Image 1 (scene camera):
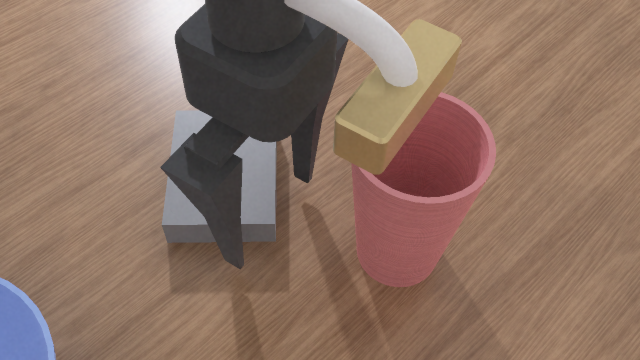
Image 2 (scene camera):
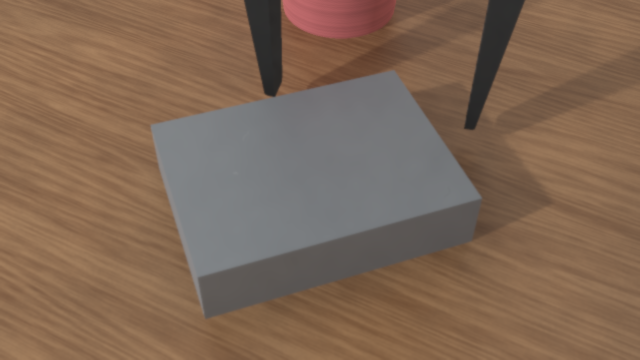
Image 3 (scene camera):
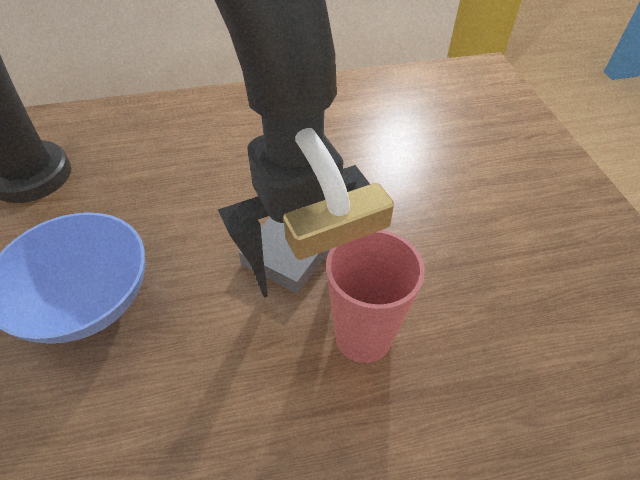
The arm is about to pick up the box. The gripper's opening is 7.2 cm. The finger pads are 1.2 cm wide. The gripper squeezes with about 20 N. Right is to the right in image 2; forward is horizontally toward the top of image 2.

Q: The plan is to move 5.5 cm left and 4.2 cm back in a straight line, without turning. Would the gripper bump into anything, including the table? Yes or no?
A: Yes
